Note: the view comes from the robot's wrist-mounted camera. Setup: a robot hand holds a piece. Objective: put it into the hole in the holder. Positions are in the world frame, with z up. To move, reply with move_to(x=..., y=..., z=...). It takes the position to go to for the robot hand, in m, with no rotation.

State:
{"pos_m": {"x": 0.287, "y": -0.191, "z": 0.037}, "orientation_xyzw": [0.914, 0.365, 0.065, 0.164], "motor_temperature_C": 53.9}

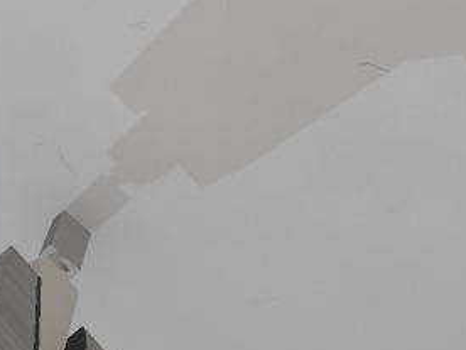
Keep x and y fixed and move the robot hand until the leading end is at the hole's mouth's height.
move_to(x=0.287, y=-0.191, z=0.037)
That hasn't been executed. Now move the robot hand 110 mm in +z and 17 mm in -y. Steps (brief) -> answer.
Now at {"x": 0.287, "y": -0.191, "z": 0.037}
Move by {"x": 0.000, "y": -0.017, "z": 0.110}
x: 0.287 + 0.000 = 0.287
y: -0.191 - 0.017 = -0.208
z: 0.037 + 0.110 = 0.147
Answer: move_to(x=0.287, y=-0.208, z=0.147)
